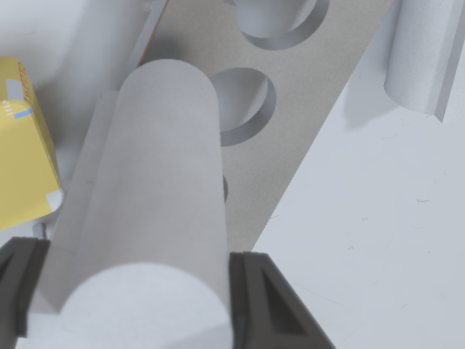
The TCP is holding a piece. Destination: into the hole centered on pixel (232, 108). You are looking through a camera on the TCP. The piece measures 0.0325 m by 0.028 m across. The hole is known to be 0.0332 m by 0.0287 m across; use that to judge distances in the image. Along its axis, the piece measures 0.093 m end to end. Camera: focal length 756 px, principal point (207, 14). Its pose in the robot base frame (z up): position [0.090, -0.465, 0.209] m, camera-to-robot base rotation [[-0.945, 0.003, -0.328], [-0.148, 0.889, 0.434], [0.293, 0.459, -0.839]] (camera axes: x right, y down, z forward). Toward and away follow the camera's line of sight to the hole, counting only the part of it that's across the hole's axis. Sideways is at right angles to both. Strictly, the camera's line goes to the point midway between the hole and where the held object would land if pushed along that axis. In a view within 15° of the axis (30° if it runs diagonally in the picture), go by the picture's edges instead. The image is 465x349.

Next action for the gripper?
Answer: Swing the piece's tail end 10.2° to the right and 17.8° away from the viewer, pivoting on its leading end. Roll it 18.6° clockwise, as seen from its tail end. Move the piece 16 mm to the right and 19 mm away from the viewer. Then push it straight in.
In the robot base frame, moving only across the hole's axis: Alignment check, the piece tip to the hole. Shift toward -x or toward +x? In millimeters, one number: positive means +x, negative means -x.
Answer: -24
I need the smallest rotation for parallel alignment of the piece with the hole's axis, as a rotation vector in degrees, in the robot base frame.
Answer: [-10, -18, 0]
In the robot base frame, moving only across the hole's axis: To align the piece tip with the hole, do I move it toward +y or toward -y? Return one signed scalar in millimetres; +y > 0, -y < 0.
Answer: +8
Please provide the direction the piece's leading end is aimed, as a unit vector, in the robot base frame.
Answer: [-0.30, 0.17, -0.94]
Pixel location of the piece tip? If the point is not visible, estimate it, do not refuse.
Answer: (167, 106)
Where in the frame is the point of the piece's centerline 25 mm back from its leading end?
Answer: (163, 147)
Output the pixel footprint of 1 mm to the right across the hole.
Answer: 3.3
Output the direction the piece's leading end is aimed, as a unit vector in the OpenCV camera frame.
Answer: [-0.01, -0.28, 0.96]
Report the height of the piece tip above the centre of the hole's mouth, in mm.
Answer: 9
